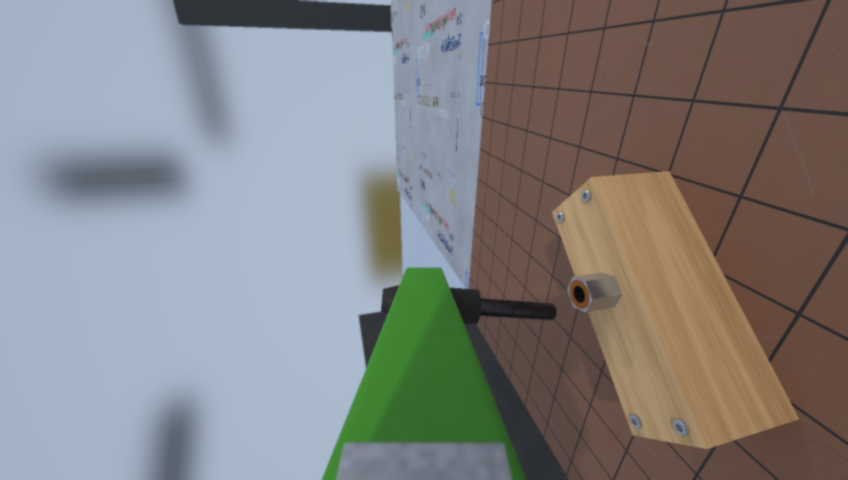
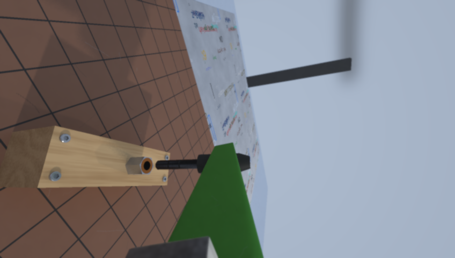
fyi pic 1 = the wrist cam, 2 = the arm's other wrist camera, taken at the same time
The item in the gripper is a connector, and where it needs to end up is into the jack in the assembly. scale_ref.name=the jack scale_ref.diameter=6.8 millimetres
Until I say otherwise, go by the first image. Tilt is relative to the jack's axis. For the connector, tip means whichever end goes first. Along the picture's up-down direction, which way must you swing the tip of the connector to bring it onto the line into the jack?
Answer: Upward

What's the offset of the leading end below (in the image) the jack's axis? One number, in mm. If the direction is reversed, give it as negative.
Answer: 4.9

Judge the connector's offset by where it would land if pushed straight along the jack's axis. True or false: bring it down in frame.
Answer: False

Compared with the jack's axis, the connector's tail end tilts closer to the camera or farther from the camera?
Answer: Farther

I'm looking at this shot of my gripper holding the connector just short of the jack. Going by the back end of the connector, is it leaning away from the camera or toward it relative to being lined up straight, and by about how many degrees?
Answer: Away from the camera, 3°

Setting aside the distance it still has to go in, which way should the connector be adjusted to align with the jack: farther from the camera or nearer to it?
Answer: Farther

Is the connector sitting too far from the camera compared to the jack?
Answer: No
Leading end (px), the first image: (553, 311)
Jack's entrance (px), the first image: (579, 294)
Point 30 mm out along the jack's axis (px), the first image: (508, 306)
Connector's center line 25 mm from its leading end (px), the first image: (489, 307)
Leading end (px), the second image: (156, 165)
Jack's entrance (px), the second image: (147, 165)
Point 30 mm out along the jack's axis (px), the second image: (182, 164)
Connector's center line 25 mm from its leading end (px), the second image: (192, 164)
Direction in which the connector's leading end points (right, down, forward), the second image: [-0.99, 0.05, 0.11]
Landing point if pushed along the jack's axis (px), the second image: (141, 165)
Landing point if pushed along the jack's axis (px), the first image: (584, 306)
